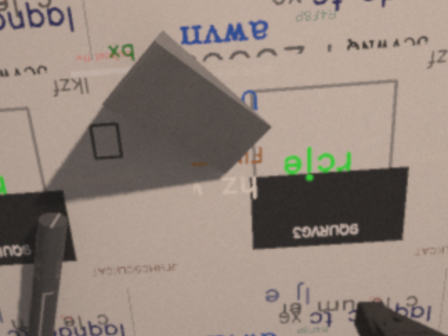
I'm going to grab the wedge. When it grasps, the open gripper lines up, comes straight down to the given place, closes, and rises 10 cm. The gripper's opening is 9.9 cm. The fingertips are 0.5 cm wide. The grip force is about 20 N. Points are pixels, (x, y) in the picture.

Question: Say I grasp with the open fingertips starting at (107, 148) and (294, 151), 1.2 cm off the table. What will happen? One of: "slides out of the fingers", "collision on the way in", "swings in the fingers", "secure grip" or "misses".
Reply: slides out of the fingers
